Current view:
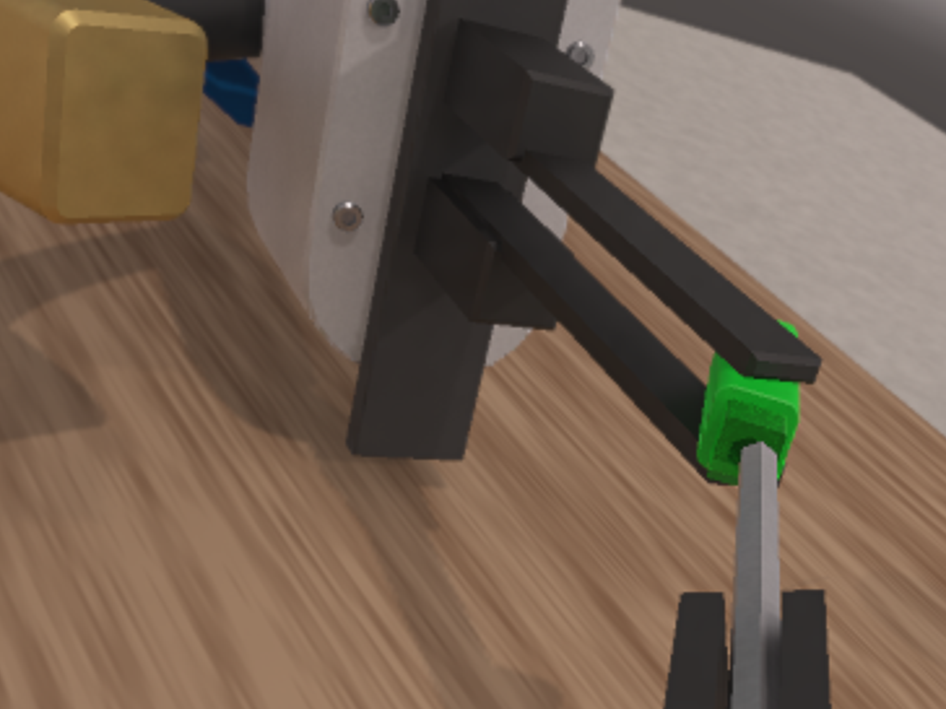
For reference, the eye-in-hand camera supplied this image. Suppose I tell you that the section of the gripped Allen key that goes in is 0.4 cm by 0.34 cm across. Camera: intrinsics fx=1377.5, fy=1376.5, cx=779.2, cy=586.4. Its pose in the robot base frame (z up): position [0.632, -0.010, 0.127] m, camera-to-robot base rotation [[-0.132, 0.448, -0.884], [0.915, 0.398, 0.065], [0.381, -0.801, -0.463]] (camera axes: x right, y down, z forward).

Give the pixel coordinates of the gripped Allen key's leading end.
(757, 459)
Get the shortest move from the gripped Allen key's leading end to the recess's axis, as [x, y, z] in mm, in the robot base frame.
[0.1, 0.1, -4.1]
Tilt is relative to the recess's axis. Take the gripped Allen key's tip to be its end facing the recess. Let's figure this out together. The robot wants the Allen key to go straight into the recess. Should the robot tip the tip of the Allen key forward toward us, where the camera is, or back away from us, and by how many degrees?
Forward toward us, 3 degrees.
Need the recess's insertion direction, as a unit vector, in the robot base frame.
[-0.99, -0.12, -0.04]
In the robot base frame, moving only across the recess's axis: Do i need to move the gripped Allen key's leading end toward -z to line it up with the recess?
yes
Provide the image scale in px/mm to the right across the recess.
9.2
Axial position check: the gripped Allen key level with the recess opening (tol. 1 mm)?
no
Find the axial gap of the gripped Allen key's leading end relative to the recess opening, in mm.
10.2
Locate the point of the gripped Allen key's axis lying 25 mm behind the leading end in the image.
(756, 559)
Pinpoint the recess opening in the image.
(746, 455)
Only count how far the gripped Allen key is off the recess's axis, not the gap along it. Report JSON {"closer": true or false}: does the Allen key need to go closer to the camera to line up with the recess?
{"closer": false}
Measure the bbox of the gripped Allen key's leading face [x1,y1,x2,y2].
[739, 441, 776, 476]
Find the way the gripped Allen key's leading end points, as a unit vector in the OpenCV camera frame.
[-0.01, -0.42, 0.91]
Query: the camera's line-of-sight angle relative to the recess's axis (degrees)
22
